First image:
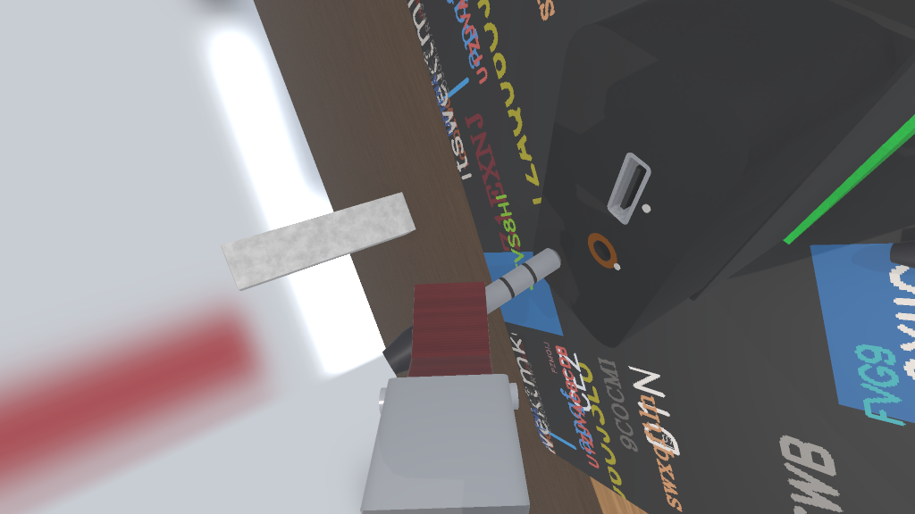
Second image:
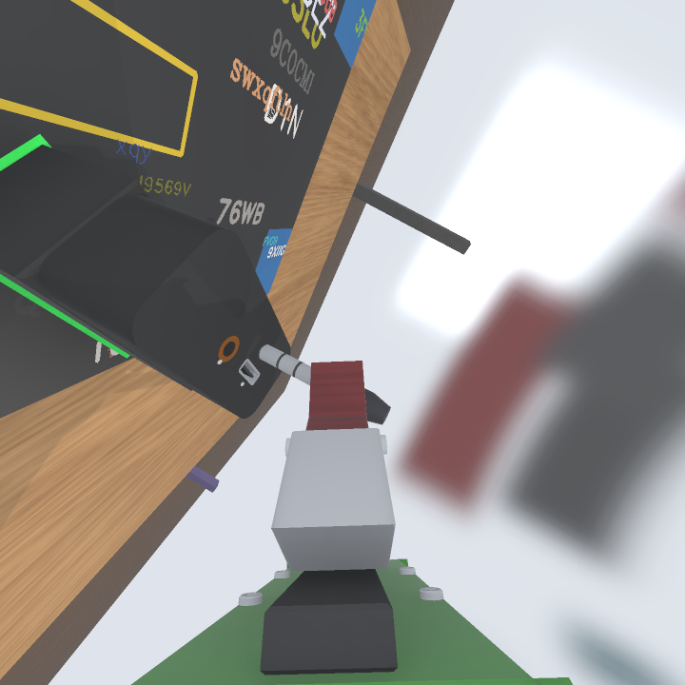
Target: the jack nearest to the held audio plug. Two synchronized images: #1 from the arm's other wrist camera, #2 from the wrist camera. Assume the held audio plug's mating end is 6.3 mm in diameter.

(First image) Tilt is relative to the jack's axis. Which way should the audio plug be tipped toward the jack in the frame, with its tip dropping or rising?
dropping
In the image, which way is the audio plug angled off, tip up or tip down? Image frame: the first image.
Tip up
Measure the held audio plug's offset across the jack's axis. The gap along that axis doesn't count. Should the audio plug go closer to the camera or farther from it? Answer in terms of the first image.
Closer
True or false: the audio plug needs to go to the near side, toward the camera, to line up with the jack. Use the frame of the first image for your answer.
True
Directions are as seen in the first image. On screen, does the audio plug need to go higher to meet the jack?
No
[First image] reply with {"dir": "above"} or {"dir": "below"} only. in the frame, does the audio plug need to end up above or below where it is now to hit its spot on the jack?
{"dir": "below"}
